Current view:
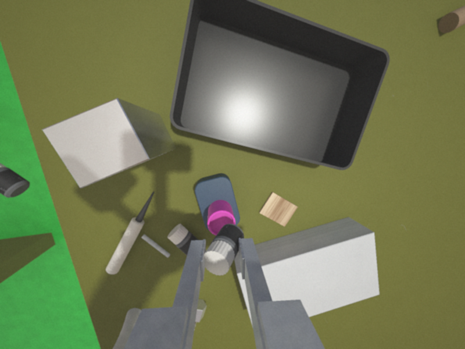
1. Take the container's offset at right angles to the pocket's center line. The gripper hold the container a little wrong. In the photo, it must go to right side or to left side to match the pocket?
Left side
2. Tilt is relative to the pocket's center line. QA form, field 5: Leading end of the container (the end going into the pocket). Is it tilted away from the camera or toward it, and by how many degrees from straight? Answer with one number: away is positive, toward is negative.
-3°
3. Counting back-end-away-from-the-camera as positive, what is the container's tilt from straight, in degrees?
3 degrees
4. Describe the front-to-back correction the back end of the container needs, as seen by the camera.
Leaning toward the camera
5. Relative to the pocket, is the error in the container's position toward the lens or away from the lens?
Away from the lens
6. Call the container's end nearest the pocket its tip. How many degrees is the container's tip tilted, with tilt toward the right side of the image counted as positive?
26°
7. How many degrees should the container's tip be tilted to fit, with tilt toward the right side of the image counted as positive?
-26°
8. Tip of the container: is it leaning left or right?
Right.
